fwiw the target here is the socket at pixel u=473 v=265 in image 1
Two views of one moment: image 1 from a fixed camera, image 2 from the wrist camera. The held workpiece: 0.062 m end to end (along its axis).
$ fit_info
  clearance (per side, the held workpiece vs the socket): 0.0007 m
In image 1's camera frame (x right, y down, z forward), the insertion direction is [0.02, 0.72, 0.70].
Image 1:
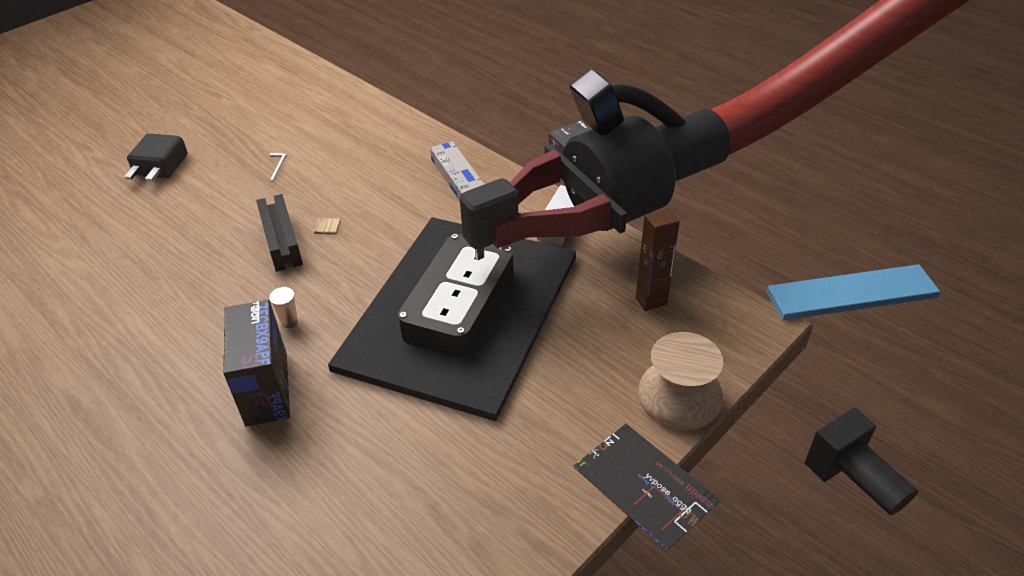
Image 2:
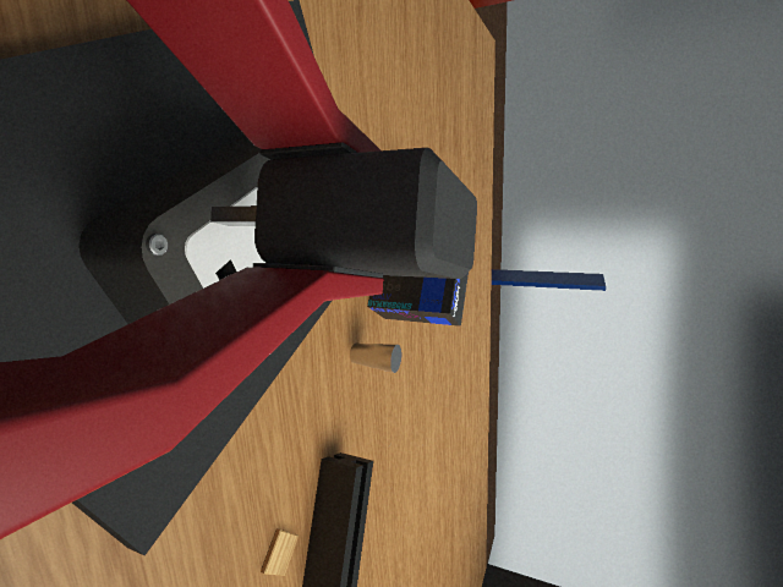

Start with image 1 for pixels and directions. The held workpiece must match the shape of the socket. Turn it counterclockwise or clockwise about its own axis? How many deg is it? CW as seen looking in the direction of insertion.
Counterclockwise, 38°
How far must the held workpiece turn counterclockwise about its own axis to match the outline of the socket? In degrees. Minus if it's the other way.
+38
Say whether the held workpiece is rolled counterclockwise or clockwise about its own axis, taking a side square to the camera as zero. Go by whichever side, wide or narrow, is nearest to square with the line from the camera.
Counterclockwise
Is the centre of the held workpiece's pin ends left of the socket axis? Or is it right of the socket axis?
Right
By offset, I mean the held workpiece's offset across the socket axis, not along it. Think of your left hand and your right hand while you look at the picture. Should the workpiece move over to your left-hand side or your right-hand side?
It should move over to the left-hand side.
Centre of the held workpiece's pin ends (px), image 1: (492, 253)
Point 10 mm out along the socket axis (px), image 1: (472, 256)
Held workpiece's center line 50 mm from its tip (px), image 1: (489, 204)
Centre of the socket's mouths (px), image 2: (247, 254)
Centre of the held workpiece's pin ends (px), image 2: (248, 223)
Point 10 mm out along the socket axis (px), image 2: (271, 254)
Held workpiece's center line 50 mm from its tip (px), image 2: (408, 223)
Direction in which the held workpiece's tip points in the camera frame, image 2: [-0.92, -0.06, 0.40]
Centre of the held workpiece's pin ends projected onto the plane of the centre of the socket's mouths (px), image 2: (216, 223)
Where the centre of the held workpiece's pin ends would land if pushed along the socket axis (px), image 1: (492, 264)
